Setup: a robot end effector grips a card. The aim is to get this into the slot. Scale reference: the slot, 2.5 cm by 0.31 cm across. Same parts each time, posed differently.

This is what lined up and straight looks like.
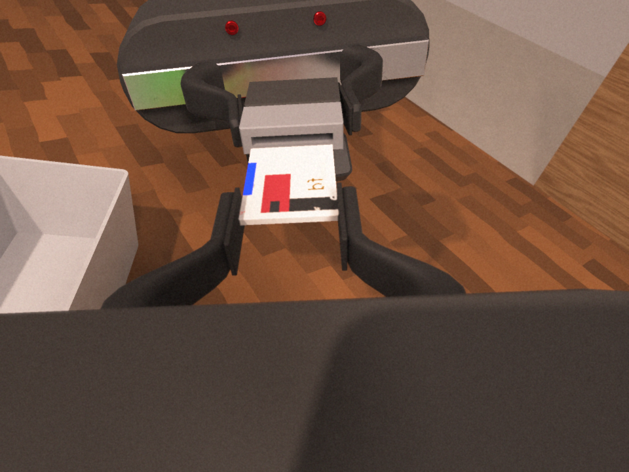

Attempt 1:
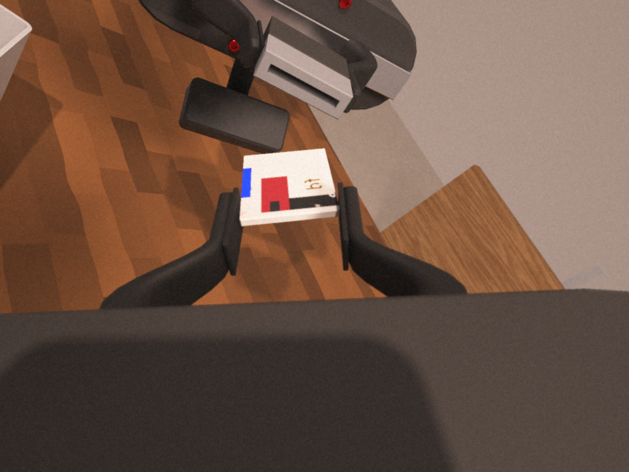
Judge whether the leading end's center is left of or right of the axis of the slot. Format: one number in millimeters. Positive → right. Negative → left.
-5
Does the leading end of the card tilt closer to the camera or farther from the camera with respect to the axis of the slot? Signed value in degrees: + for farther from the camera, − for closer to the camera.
5
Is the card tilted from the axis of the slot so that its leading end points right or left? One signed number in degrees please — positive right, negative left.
-4
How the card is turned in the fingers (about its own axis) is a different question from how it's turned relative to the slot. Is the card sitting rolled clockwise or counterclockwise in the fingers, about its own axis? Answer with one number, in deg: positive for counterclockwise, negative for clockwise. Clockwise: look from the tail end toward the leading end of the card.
0
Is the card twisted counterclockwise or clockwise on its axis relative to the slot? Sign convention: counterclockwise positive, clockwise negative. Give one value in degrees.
32
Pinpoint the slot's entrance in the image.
(304, 86)
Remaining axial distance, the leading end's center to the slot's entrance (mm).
22 mm

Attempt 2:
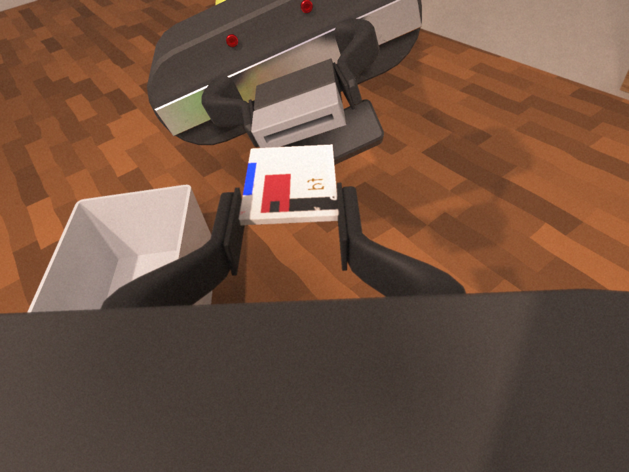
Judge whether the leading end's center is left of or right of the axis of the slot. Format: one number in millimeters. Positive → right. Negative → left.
-2
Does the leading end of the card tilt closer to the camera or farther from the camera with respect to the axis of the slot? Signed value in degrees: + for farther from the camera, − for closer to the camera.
3
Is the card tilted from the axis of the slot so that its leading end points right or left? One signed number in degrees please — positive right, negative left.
1
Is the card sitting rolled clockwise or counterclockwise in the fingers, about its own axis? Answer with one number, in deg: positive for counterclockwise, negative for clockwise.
0
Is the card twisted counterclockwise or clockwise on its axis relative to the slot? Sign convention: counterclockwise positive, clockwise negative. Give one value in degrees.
-17
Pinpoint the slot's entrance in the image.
(298, 129)
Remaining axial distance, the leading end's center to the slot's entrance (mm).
21 mm

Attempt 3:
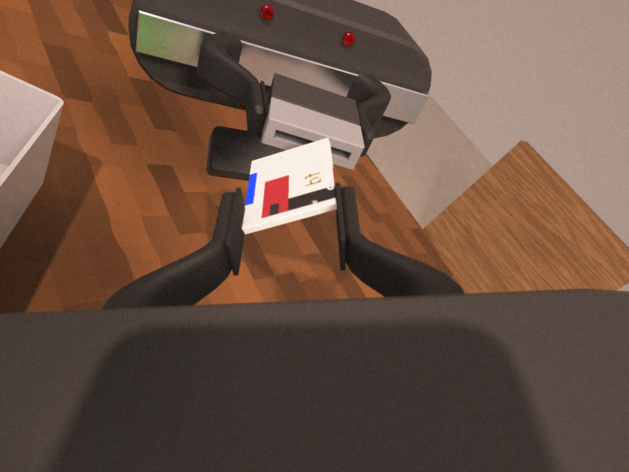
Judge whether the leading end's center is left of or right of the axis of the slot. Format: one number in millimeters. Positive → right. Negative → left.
-7
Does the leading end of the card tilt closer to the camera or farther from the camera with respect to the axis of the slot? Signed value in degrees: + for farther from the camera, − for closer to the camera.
2
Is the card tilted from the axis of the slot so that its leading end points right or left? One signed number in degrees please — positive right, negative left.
-1
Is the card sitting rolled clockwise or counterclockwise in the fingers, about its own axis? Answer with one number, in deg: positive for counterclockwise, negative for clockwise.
15
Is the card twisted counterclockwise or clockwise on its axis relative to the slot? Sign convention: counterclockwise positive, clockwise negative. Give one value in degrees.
38
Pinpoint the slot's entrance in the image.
(313, 145)
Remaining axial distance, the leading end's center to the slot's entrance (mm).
7 mm
